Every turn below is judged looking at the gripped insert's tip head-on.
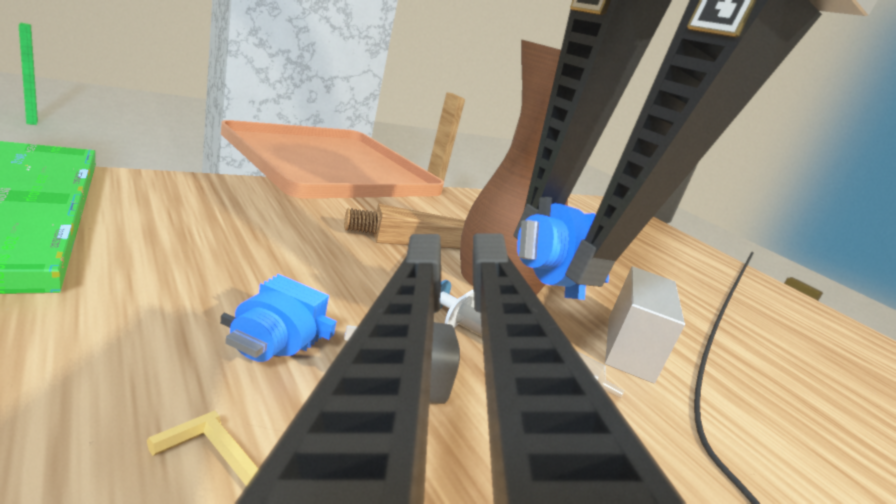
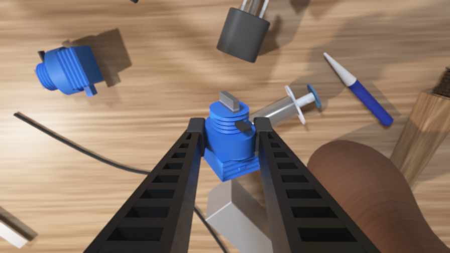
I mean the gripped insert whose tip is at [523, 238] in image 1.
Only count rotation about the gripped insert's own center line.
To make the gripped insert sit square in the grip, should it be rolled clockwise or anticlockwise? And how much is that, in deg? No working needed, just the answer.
28° clockwise

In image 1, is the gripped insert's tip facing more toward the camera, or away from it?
toward

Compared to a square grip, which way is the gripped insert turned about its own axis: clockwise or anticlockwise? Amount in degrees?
28° anticlockwise
